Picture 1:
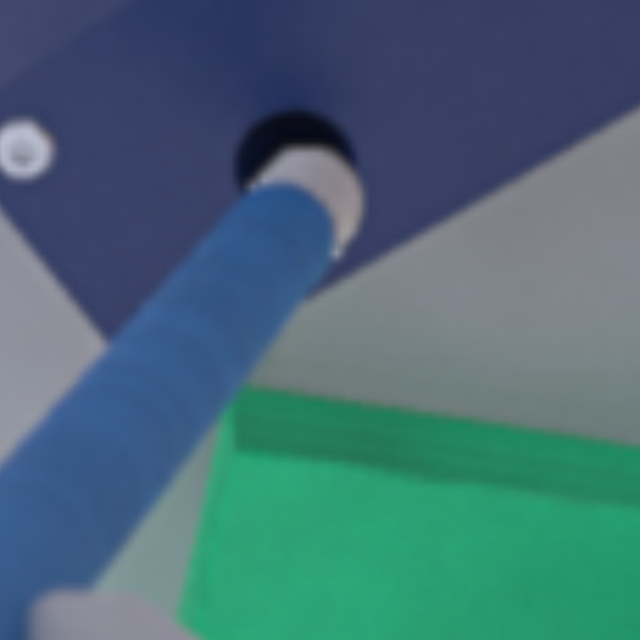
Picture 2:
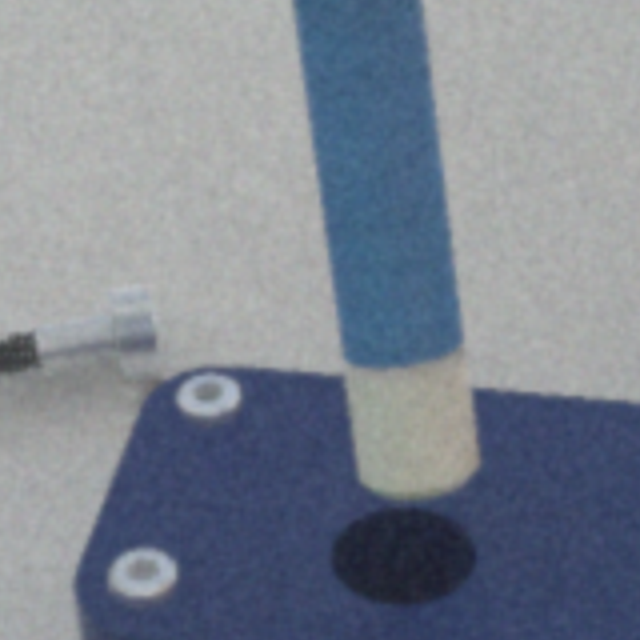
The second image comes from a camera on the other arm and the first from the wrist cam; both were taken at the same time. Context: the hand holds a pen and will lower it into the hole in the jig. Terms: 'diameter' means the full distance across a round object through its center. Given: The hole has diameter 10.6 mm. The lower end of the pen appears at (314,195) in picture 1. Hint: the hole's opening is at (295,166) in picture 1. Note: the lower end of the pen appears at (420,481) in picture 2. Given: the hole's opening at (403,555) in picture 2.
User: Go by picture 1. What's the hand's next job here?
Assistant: Tilt the pen's tail end 16.3 degrees to the right and 12.7 degrees further from the camera, pivoting on its leading end. Move the pen 1 mm to the left. Then slide it straight in.
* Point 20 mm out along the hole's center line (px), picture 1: (314,282)
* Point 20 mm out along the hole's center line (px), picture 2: (400,338)
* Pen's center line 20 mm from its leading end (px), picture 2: (384,210)
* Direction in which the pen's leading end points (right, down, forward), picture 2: [0.18, 0.90, 0.39]
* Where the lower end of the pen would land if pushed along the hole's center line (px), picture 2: (421,556)
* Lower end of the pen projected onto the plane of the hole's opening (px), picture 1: (306,157)
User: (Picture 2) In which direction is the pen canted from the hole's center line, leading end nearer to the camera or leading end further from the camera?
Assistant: Nearer
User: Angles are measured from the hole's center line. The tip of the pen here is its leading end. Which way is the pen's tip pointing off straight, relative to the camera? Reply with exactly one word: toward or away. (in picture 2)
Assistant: toward
